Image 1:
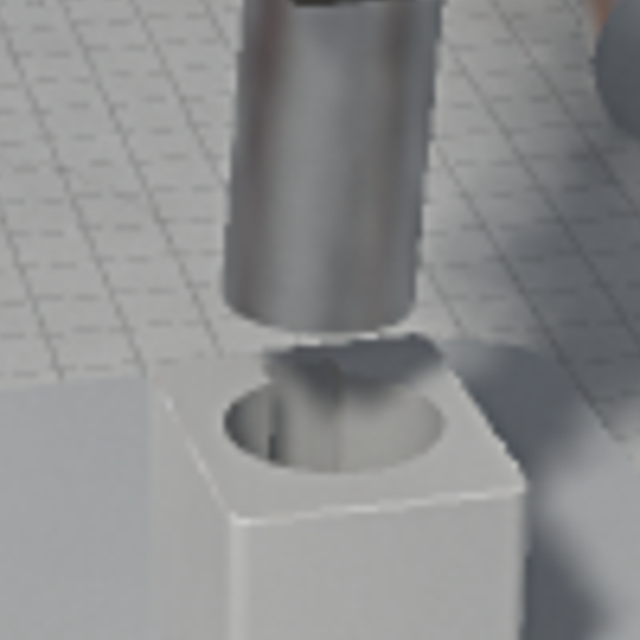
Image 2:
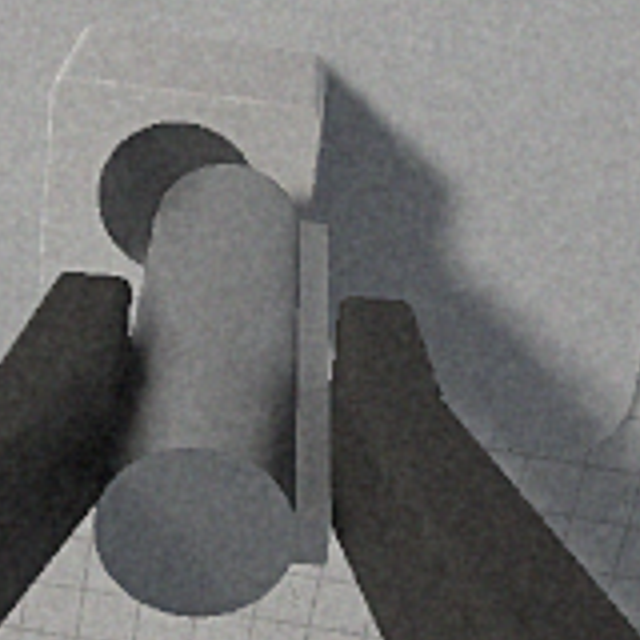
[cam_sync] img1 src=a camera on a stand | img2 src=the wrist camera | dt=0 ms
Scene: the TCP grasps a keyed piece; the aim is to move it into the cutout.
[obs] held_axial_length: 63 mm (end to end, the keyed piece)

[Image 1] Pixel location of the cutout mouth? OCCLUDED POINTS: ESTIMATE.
[333, 422]
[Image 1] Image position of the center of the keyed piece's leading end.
[317, 297]
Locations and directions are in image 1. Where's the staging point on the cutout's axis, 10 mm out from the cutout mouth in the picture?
[336, 321]
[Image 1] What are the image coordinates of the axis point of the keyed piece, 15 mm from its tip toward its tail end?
[330, 140]
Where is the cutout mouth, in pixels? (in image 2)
[178, 200]
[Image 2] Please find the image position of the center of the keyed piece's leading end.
[227, 233]
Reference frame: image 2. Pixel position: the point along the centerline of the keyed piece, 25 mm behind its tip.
[217, 330]
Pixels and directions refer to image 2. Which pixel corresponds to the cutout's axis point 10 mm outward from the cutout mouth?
[171, 227]
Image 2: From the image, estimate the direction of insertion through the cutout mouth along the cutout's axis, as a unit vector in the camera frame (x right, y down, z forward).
[0.01, -0.42, 0.91]
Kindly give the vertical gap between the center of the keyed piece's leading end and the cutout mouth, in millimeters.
9
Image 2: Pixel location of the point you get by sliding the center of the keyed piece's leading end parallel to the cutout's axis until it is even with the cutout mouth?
[232, 207]
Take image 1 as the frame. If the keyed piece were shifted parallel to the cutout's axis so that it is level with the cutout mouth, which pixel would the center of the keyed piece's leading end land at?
[315, 390]
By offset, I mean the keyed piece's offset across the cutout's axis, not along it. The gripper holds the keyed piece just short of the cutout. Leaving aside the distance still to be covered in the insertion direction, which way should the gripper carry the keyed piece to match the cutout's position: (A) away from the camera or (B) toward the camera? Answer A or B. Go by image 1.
B
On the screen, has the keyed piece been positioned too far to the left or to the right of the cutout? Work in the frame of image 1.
It has been positioned too far to the left.
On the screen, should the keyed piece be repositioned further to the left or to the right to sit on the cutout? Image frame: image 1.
It should be repositioned further to the right.
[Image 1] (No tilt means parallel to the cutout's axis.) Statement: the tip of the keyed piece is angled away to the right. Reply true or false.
false
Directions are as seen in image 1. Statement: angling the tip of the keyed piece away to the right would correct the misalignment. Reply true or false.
true
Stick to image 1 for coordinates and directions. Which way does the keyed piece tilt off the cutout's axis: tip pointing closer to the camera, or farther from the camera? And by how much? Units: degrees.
2° closer
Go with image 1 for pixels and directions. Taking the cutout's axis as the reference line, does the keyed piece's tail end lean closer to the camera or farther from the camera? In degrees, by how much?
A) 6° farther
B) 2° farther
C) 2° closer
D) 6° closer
B
